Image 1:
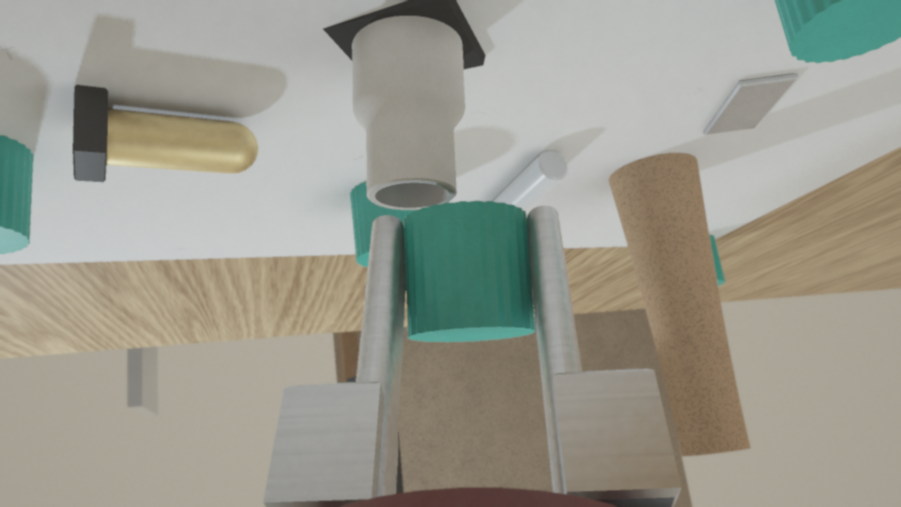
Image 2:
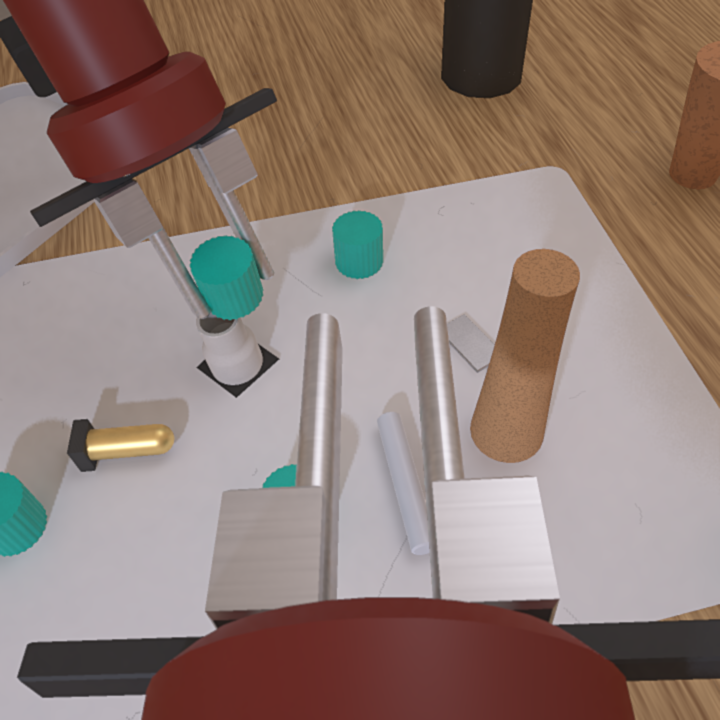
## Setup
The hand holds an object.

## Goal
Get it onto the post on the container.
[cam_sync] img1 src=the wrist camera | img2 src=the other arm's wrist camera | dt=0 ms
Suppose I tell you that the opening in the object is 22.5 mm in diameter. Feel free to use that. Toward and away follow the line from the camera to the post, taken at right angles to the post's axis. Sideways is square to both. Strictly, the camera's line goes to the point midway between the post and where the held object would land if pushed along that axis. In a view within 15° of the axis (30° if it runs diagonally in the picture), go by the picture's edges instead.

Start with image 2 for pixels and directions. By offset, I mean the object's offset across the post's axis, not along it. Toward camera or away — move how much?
3.8 mm toward the camera.

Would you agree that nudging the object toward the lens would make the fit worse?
No

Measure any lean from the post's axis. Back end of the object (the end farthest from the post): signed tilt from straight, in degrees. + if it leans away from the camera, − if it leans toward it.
-2°

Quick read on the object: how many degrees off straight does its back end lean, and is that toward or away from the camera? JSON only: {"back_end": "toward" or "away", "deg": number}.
{"back_end": "toward", "deg": 2}

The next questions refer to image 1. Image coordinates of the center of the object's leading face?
(465, 219)

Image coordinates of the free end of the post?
(412, 196)

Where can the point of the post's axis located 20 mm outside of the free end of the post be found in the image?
(414, 279)

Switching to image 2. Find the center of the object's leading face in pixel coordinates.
(234, 295)

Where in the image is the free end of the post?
(217, 318)

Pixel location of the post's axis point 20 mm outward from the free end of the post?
(205, 292)

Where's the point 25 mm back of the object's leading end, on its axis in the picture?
(221, 261)

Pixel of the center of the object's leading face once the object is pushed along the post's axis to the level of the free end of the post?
(237, 304)

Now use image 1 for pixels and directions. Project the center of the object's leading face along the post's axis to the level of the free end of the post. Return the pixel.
(463, 190)
